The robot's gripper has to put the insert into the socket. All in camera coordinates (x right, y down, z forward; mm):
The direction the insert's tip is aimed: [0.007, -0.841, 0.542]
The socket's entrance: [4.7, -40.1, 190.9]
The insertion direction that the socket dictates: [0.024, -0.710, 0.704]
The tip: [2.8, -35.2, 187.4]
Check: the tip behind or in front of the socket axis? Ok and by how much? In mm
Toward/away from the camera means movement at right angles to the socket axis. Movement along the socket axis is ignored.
behind, 1 mm
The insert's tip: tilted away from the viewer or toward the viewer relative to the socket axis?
toward
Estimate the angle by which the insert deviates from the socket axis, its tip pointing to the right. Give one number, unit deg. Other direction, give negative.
-1
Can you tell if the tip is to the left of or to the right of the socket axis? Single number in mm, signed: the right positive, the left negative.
-2
